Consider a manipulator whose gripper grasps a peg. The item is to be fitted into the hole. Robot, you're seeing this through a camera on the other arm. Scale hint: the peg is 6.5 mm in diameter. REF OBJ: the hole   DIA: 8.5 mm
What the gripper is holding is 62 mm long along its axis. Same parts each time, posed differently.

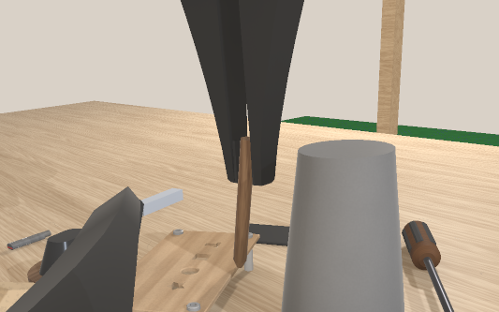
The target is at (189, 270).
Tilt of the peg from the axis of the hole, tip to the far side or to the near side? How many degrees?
far side, 5.5 deg
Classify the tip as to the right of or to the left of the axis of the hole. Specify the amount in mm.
right, 23.9 mm

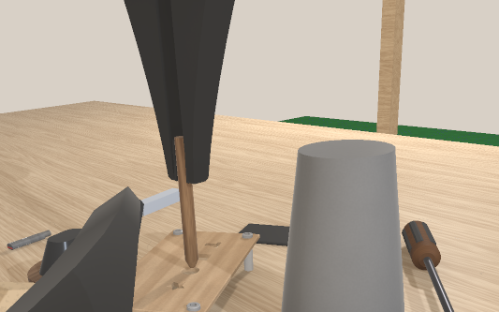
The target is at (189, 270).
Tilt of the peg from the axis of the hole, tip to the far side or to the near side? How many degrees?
near side, 1.1 deg
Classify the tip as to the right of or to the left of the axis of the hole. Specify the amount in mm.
right, 1.5 mm
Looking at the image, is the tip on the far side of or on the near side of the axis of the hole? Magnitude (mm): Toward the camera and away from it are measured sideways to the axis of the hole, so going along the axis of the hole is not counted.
far side, 1.4 mm

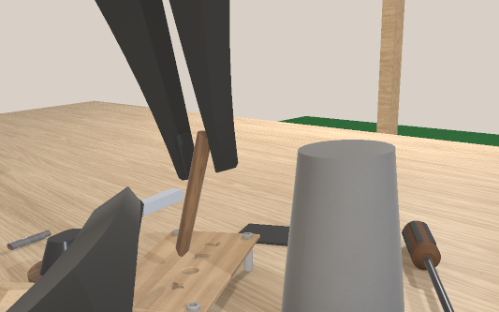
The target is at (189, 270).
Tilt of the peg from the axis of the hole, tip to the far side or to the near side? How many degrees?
far side, 17.1 deg
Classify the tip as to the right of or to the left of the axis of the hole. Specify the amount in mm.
left, 3.4 mm
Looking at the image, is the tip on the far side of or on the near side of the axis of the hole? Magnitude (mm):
near side, 2.4 mm

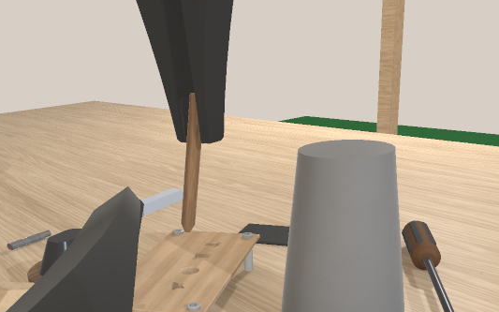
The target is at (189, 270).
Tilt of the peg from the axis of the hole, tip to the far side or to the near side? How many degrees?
far side, 4.0 deg
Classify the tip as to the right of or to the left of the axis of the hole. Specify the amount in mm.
right, 0.5 mm
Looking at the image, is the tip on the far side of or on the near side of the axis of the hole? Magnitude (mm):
near side, 1.9 mm

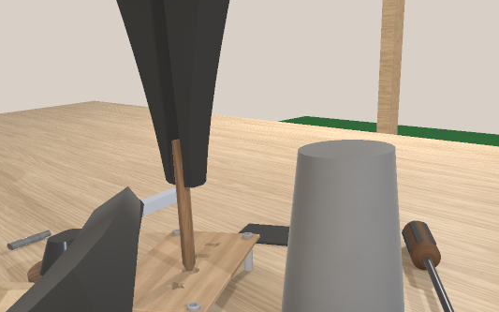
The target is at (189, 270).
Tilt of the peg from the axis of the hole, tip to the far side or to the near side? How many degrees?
0.0 deg
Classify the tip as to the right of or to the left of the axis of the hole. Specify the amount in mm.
0.0 mm
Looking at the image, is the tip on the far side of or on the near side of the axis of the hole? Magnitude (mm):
0.0 mm

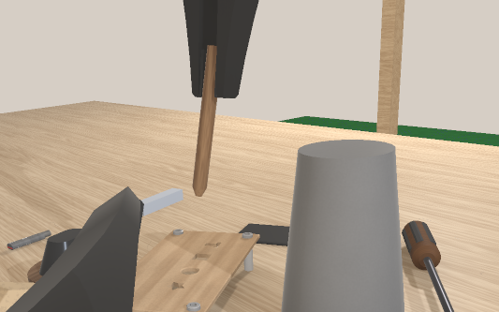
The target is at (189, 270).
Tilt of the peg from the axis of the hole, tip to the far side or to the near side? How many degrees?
near side, 3.0 deg
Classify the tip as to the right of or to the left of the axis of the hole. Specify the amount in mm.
right, 6.7 mm
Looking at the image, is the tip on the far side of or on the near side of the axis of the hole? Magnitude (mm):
near side, 9.2 mm

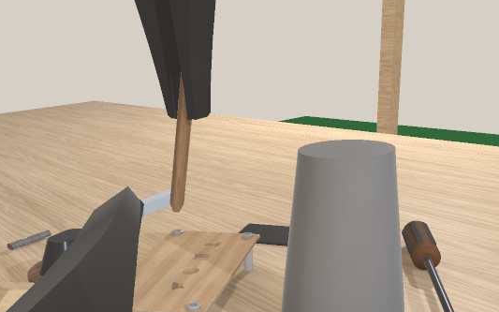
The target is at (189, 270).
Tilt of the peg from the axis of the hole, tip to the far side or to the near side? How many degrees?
near side, 4.1 deg
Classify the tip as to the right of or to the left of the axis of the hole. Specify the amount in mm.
left, 4.0 mm
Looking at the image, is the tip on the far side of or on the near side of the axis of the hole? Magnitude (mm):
near side, 3.2 mm

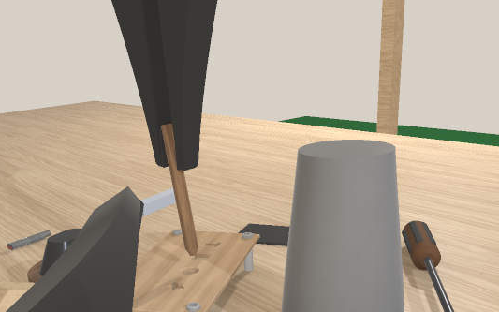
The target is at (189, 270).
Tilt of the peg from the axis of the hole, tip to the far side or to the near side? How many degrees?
near side, 8.6 deg
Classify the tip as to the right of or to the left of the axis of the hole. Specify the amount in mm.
right, 2.3 mm
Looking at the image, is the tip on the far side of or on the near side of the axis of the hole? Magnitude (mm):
far side, 1.8 mm
